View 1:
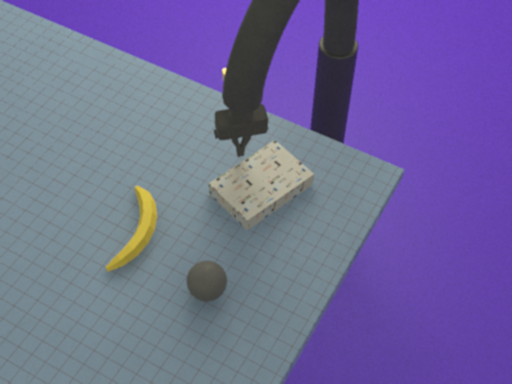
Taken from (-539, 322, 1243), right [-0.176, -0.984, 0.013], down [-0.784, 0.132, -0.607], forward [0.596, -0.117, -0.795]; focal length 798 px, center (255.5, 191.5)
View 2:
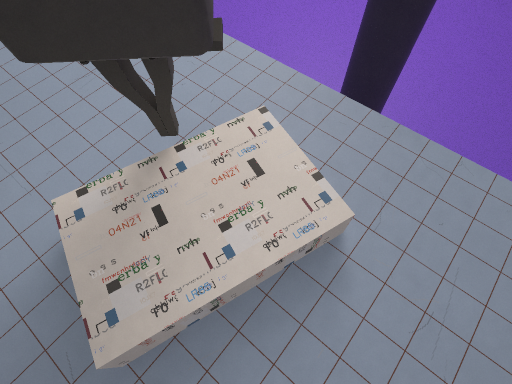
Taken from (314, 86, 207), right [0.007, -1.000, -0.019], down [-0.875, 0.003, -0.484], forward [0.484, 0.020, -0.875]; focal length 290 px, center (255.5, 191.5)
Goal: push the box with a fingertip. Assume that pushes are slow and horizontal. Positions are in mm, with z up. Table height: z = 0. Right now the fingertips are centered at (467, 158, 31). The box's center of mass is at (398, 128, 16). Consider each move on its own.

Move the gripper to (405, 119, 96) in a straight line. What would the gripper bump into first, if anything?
Nothing

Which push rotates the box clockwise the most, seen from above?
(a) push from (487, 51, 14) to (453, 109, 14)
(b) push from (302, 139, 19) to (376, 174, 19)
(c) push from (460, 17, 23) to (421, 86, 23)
(b)

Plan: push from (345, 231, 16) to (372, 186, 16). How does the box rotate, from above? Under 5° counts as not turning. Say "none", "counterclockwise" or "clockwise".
none

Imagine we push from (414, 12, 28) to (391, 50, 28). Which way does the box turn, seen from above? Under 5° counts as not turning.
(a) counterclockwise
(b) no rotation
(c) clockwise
c

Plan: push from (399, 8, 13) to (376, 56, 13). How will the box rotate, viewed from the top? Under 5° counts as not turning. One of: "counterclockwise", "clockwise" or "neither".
clockwise

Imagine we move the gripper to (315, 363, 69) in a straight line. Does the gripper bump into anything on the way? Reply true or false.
false

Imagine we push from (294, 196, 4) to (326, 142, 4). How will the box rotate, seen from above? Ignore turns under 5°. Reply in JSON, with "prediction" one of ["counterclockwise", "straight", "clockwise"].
{"prediction": "counterclockwise"}

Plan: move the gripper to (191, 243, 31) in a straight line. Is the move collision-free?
No.

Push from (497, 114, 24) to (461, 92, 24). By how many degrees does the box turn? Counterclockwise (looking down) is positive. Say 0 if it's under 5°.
-13

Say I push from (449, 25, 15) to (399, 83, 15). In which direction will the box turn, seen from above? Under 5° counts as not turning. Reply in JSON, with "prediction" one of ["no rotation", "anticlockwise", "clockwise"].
{"prediction": "clockwise"}

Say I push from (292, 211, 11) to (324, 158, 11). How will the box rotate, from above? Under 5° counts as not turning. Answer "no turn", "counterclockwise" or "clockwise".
counterclockwise

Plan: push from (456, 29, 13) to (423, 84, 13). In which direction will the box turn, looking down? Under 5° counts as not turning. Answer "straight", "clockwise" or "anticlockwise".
straight

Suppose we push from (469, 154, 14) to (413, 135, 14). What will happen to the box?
It slides along with almost no turn.

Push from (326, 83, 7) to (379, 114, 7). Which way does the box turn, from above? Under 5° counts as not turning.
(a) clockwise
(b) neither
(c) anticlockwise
b

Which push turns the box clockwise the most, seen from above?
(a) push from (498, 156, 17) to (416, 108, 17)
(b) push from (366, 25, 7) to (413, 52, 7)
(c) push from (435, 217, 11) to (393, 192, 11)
(a)
